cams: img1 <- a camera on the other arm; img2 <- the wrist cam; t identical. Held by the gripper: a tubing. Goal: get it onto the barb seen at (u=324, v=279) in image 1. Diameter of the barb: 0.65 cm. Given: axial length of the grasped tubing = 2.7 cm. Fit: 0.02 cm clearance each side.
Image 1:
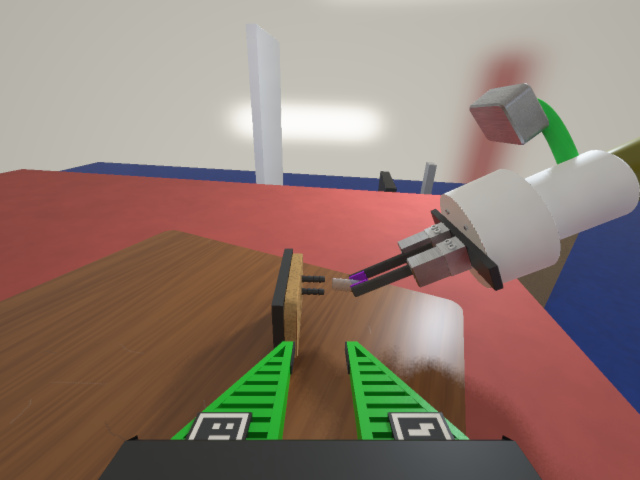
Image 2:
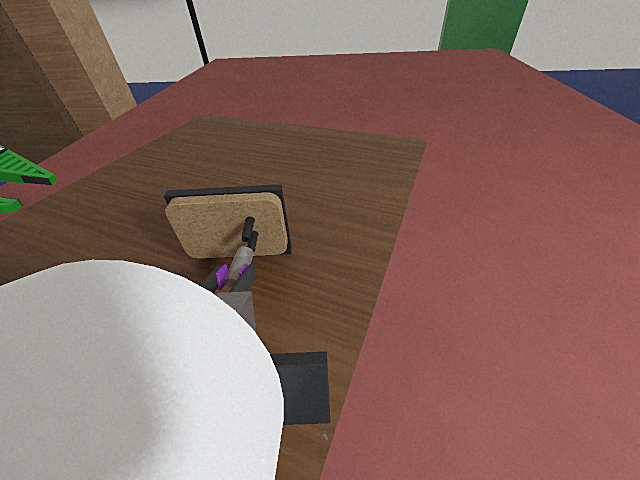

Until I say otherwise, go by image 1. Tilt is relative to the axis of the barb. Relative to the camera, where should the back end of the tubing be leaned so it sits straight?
Away from the camera
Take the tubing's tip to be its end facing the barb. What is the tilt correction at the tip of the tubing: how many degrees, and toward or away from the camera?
6° toward the camera
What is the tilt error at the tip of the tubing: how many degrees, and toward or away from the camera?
6° away from the camera
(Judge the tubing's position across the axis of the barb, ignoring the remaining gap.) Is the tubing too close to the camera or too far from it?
Too far
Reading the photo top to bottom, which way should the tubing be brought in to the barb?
Toward the top
